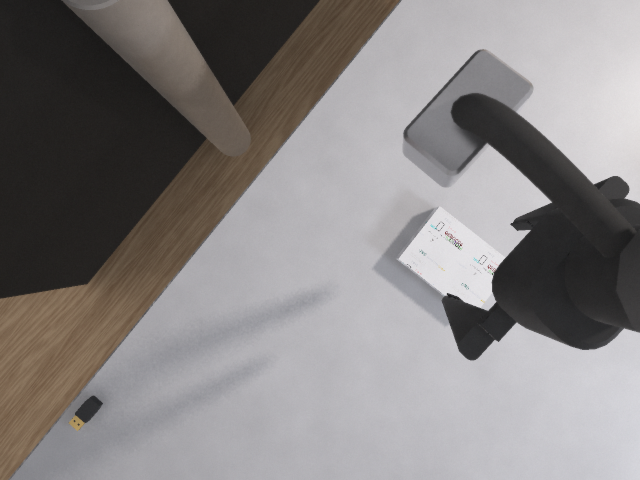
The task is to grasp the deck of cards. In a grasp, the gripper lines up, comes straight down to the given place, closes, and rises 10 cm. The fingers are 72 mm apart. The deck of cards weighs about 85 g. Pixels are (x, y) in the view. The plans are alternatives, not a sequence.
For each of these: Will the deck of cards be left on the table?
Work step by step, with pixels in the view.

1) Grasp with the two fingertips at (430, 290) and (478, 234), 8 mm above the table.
Way in: clear.
The fingers overlap it by 10 mm from their tips.
Width at the pads: 64 mm
Once gripped, the pads press on it head-on.
Weight: about 85 g
Center of mass: (453, 261), 2 mm horizontally from the middle of where it's gripped
The pads can hold that.
Answer: No.

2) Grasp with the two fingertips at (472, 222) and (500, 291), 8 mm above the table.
Way in: clear.
The fingers overlap it by 10 mm from their tips.
They meet a corner or a slope.
That's too steep for friction to hold.
Answer: Yes.

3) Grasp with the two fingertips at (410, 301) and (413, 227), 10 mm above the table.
Way in: clear.
The fingers overlap it by 8 mm from their tips.
They meet a corner or a slope.
That's too steep for friction to hold.
Answer: Yes.
